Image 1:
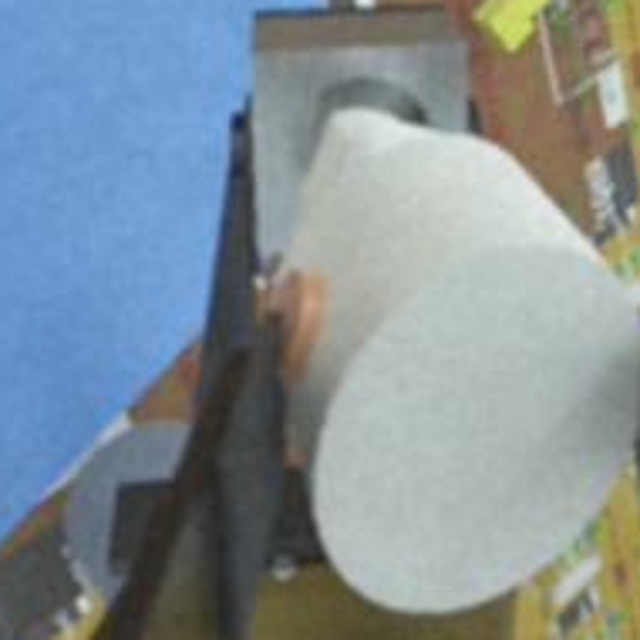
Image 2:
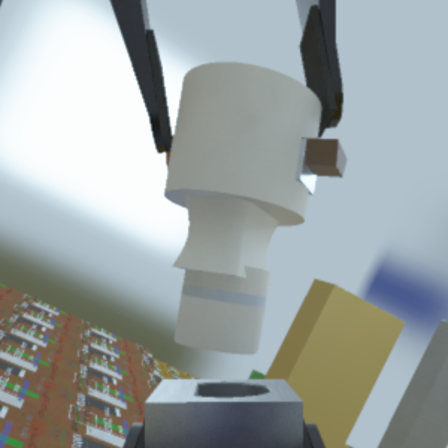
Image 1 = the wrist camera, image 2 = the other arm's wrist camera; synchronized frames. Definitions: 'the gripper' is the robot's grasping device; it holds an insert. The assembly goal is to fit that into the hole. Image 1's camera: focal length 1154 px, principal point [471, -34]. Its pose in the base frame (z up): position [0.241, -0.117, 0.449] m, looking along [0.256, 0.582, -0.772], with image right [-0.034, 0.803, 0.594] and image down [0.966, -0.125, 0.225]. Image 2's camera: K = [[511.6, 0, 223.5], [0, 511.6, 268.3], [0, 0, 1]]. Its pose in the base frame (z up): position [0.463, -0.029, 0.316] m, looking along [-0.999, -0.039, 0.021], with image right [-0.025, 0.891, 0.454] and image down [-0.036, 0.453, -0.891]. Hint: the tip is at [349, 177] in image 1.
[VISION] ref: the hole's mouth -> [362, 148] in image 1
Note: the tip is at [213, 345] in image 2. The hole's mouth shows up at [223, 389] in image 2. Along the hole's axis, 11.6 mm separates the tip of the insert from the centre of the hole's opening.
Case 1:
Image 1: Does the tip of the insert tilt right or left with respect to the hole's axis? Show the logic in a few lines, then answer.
Tip at [349, 177]
50 mm back along its center line: [439, 342]
If it were straight, that would be at [375, 340]
The difference has a component of 63.2 px right
At about 8.13 px/mm, that's 63.2 / 8.13 = 7.8 mm
Its rear end leans asin(7.8 / 50) = 9° that way, so its tip points left
Final answer: Left
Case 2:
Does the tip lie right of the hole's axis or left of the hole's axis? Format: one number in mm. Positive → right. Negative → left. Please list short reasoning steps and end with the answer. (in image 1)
Tip at [349, 177], hole at [362, 148]
Gap along the axis ≈ 11.6 mm
Pushed straight in, it lands at [345, 151]
Its miss has a component of 16.8 px left
Scale that way ≈ 5.78 px/mm
Offset = 16.8 / 5.78 = 2.9 mm
Final answer: -2.9
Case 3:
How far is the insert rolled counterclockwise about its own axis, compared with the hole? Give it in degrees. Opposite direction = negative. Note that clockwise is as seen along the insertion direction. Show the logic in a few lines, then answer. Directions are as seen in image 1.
Across its tip, its midline runs from [325, 241] to [373, 112]
Matched to the hole, that would run from [350, 242] to [348, 111]
So it's rolled about 21° clockwise
Final answer: -21
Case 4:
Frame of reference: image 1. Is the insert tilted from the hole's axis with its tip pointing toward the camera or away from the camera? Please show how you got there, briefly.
If it were straight, the insert would be seen about 24° from end-on
It's seen about 28° from end-on
Its rear end leans 28 - 24 = 4° away from the camera, so its tip points toward the camera
Final answer: Toward
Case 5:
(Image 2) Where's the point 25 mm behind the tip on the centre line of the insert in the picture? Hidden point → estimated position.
[227, 255]
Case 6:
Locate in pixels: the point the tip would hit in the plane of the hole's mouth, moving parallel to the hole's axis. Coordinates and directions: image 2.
[213, 389]
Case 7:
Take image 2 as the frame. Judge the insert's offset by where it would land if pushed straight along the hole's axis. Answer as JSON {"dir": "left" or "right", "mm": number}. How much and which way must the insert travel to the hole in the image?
{"dir": "right", "mm": 2.9}
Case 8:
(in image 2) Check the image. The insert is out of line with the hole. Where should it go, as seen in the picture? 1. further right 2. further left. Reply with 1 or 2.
1
